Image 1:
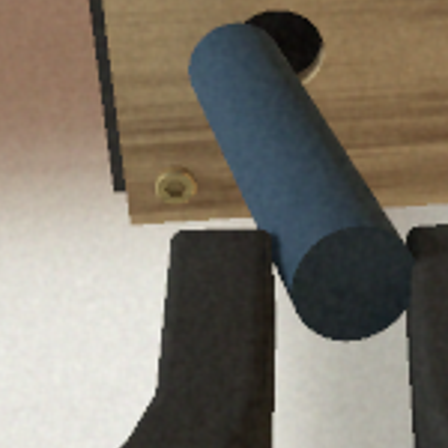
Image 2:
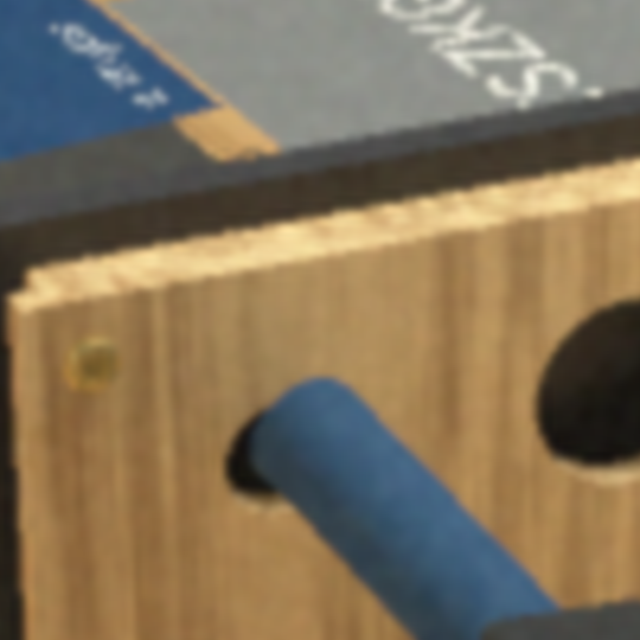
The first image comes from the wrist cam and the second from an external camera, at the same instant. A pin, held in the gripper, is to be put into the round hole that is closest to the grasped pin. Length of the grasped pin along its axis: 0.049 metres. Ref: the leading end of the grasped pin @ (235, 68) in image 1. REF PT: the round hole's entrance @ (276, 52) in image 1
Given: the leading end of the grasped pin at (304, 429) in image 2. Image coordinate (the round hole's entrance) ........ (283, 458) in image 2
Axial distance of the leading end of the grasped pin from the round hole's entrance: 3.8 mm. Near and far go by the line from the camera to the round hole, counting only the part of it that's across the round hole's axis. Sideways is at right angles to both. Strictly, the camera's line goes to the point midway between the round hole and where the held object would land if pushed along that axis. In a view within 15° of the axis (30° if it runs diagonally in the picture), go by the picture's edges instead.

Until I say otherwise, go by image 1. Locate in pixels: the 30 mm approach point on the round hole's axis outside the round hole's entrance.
(296, 220)
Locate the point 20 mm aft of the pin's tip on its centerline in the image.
(275, 140)
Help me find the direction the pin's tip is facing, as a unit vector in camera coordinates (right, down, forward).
[-0.26, -0.42, 0.87]
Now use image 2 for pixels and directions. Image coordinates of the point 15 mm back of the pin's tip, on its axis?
(405, 537)
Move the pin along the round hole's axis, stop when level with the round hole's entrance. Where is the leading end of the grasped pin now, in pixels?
(288, 408)
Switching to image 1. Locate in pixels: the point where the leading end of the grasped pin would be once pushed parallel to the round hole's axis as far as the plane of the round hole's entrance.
(234, 50)
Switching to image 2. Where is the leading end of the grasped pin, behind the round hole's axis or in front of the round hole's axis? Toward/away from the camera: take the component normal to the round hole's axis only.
In front
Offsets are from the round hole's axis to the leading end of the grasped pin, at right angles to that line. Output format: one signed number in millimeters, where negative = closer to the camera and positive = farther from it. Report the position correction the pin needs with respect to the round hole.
4
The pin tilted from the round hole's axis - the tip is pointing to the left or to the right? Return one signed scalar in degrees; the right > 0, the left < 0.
-4
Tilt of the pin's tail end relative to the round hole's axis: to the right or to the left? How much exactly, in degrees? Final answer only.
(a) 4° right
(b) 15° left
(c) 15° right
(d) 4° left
a
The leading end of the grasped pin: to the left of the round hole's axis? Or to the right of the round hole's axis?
Right
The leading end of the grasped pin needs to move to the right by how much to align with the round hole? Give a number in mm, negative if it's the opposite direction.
-3
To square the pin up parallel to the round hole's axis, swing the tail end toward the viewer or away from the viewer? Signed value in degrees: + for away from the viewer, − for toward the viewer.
-13
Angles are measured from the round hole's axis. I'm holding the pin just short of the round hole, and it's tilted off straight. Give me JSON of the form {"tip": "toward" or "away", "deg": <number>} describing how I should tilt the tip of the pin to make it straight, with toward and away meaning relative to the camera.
{"tip": "away", "deg": 13}
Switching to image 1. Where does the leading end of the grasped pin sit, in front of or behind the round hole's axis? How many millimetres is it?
1 mm in front
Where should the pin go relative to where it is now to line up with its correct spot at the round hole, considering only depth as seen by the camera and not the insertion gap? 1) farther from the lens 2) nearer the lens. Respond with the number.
1
